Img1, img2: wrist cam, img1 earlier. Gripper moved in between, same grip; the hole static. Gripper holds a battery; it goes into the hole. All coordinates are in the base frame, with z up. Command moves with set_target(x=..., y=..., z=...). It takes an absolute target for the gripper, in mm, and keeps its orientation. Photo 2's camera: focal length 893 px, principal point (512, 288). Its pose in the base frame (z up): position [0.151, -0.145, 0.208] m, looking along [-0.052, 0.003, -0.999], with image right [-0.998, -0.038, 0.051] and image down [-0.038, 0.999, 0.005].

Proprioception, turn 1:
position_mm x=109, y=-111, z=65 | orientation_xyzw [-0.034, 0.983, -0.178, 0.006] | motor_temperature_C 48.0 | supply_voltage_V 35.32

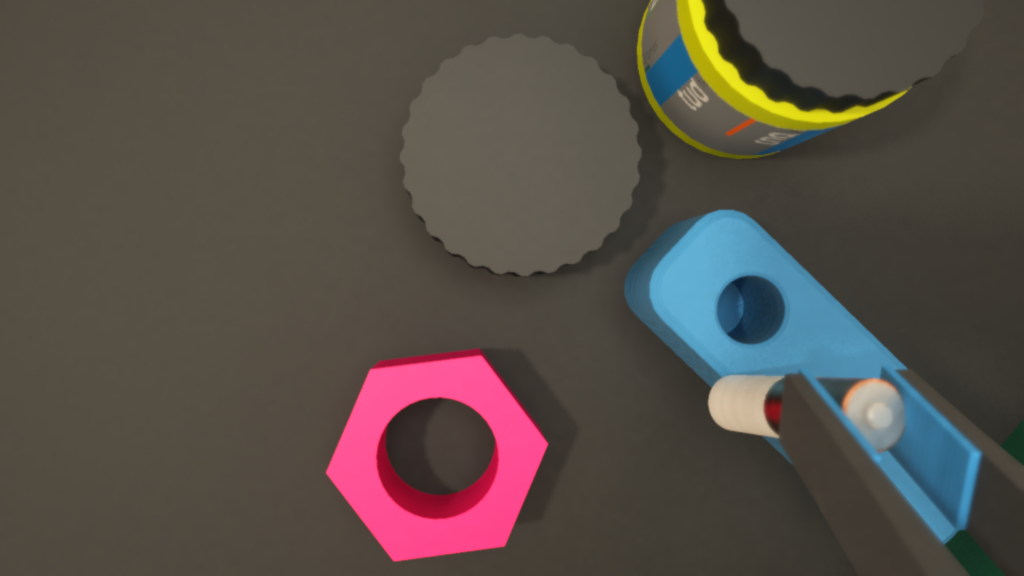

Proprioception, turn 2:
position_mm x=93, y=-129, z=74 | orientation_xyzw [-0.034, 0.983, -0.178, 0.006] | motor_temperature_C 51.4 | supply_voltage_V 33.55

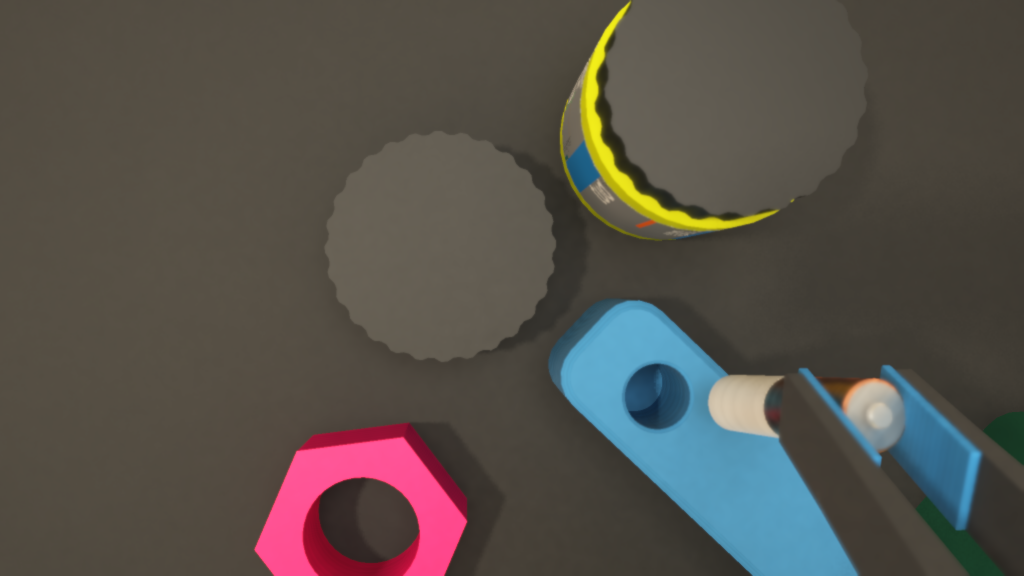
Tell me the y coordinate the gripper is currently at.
-129

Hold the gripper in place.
set_target(x=93, y=-129, z=74)

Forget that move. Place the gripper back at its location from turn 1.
set_target(x=109, y=-111, z=65)

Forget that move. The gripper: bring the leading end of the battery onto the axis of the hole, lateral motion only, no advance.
set_target(x=105, y=-128, z=74)
